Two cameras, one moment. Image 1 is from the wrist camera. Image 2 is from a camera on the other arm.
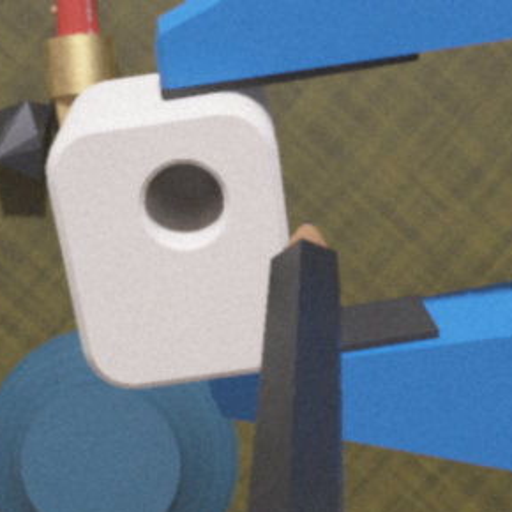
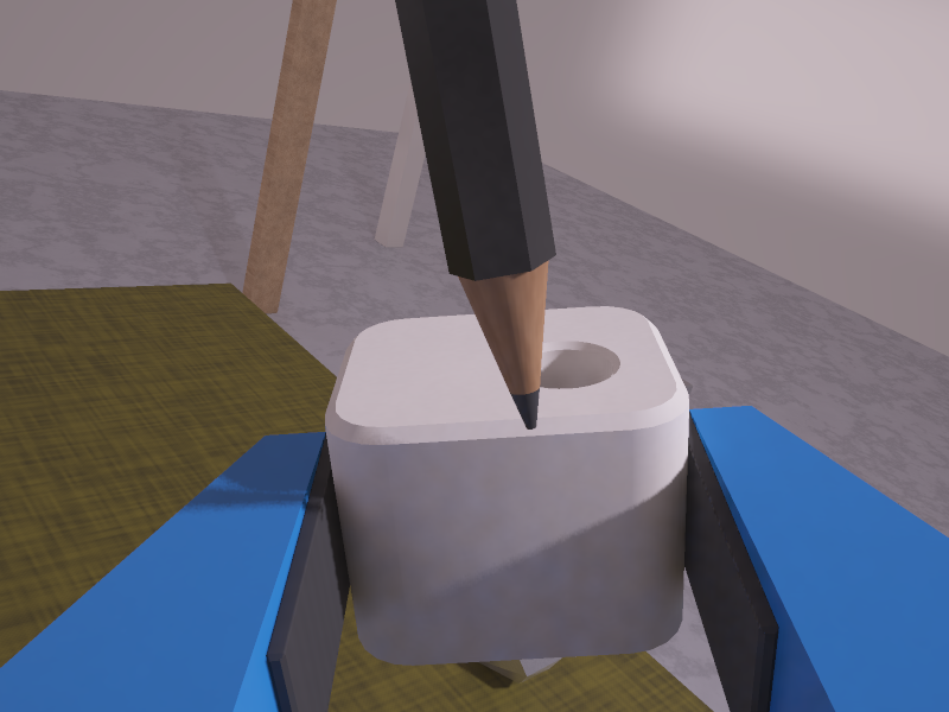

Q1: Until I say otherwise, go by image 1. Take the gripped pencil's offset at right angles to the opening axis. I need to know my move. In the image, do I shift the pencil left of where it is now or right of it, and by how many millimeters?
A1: Left of it, 14 mm

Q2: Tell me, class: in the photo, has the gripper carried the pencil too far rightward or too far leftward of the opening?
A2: It has carried it too far rightward.

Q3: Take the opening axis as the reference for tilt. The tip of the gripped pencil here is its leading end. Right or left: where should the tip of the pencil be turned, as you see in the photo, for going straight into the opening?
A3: left

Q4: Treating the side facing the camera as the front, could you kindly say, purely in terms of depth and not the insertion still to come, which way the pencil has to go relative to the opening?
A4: Toward the front

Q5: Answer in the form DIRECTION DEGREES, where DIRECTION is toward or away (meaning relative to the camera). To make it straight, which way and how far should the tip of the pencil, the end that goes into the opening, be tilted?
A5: away 6.7
